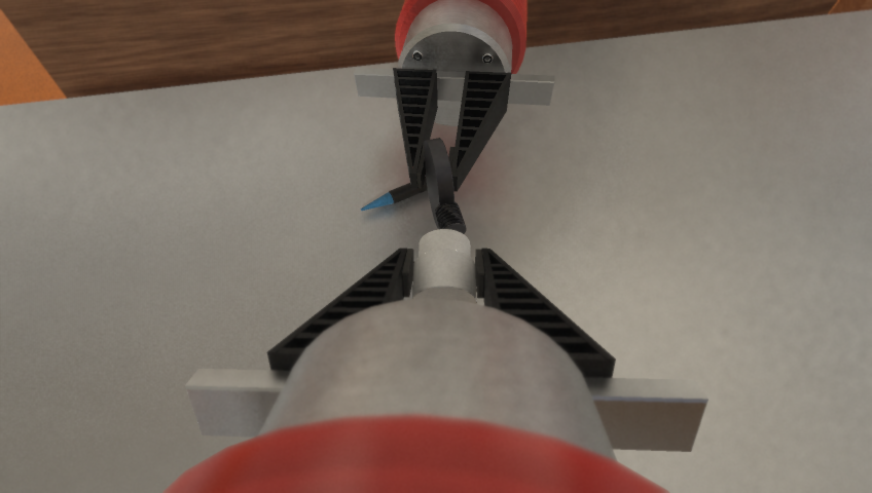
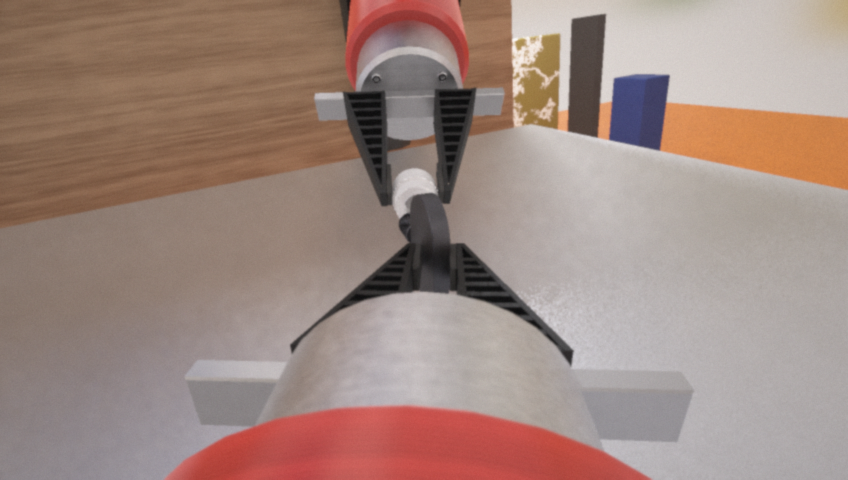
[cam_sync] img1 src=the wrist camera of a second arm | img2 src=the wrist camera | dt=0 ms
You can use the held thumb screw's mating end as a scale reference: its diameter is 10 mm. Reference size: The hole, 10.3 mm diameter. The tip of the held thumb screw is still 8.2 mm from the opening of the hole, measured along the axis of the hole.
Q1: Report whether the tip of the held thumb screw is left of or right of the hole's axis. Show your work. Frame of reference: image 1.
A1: Tip at [454, 232], hole at [444, 244]
Gap along the axis ≈ 8.2 mm
Pushed straight in, it lands at [454, 250]
Its miss has a component of 9.9 px right
Scale that way ≈ 2.76 px/mm
Offset = 9.9 / 2.76 = 3.6 mm
So: right
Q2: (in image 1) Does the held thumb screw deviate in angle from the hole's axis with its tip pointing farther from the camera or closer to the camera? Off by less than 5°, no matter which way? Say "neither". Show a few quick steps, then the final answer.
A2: Tip at [454, 232]
30 mm back along its center line: [436, 177]
If it were straight, that would be at [453, 175]
The difference has a component of 0.3 px farther from the camera
At about 1.71 px/mm, that's 0.3 / 1.71 = 0.2 mm
Its rear end leans asin(0.2 / 30) = 0° that way
So: neither
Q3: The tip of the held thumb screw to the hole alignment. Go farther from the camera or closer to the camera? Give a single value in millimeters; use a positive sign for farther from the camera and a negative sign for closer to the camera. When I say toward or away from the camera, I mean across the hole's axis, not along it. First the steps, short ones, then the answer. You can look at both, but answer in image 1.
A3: Image 1: tip at [454, 232], hole at [444, 244]
Image 2: tip at [409, 222], hole at [416, 207]
Let g be the gap along the axis, d the offset away from image 1's camera, and s the offset to the right in image 1
s ≈ 3.6 mm
In image 1 it looks 4.4 mm out along the axis: 0.81 g - 0.59 d + 0.01 s = 4.4
In image 2 it looks 6.0 mm out along the axis: 0.34 g + 0.93 d - 0.1 s = 6.0
Solving: g = 8.2 mm, d = 3.8 mm
So: -3.8
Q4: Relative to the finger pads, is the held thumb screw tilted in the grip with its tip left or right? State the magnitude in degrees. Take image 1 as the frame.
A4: right, 21°
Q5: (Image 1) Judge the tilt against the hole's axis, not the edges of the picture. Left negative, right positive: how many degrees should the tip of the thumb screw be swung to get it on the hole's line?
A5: -14°
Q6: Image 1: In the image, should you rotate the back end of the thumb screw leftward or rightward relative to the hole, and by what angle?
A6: Rightward, 14°
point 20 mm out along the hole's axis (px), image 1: [444, 202]
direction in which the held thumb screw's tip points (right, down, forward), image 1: [0.21, 0.78, -0.58]
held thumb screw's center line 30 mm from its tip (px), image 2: [432, 253]
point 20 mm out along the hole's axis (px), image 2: [419, 224]
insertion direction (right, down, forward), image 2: [-0.05, -0.41, 0.91]
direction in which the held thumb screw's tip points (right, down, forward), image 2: [-0.28, -0.40, 0.87]
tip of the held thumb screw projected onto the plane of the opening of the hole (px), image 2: [408, 215]
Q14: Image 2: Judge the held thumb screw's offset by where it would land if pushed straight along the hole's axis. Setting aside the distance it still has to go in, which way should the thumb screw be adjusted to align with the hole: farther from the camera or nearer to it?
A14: Nearer
